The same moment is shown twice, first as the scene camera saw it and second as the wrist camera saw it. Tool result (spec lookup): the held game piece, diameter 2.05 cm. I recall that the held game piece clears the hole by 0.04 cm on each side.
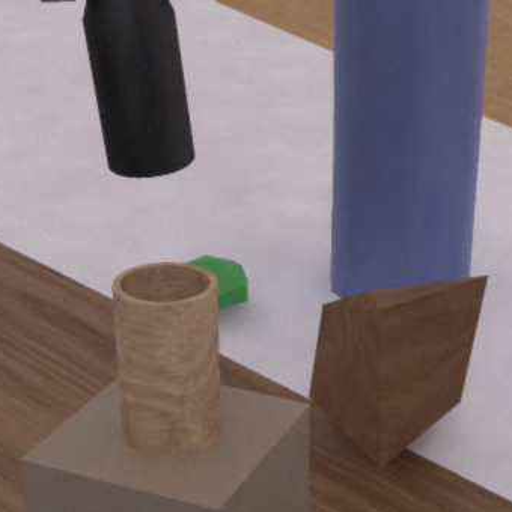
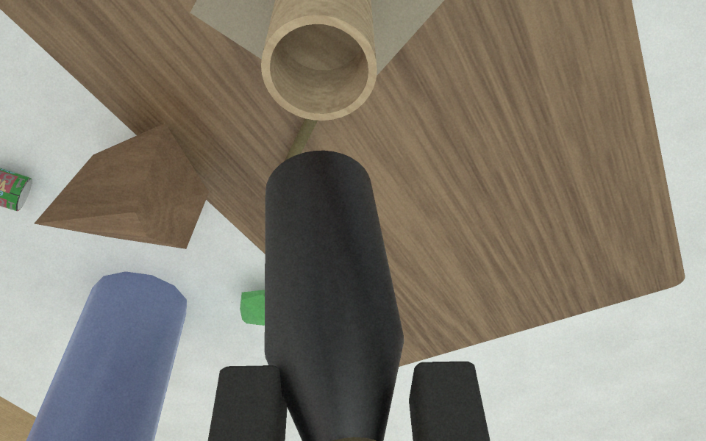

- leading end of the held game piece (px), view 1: (152, 162)
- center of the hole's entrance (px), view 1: (165, 282)
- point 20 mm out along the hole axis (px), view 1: (161, 204)
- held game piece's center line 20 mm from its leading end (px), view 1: (139, 80)
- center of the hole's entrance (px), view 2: (319, 72)
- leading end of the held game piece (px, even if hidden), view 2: (318, 191)
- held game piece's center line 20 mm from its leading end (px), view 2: (327, 271)
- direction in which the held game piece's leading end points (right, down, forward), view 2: [-0.12, -0.71, 0.70]
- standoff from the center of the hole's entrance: 26 mm
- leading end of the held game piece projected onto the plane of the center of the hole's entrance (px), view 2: (323, 114)
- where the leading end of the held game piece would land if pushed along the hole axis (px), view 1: (156, 265)
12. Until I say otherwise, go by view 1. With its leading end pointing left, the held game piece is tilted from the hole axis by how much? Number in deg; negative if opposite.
-6
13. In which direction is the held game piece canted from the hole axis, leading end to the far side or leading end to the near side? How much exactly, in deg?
far side, 1°
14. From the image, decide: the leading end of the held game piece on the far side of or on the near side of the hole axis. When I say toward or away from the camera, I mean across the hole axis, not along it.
far side
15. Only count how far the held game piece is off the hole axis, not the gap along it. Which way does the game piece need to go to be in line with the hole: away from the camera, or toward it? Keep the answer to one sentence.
It needs to go toward the camera.
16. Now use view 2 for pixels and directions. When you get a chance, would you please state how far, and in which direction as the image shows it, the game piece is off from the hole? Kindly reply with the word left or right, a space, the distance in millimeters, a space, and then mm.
right 1 mm
